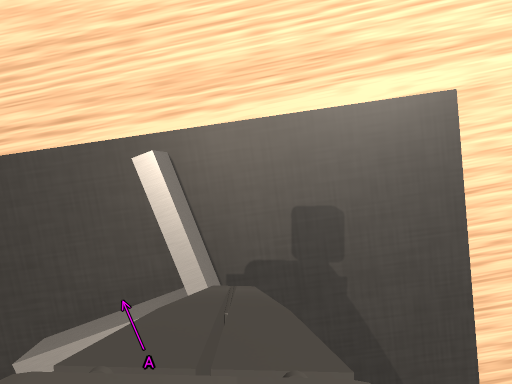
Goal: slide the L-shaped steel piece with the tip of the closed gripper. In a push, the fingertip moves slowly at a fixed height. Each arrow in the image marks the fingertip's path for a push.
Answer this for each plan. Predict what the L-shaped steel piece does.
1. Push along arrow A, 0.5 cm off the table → It slides, and turns clockwise by about 20° (seen from above).
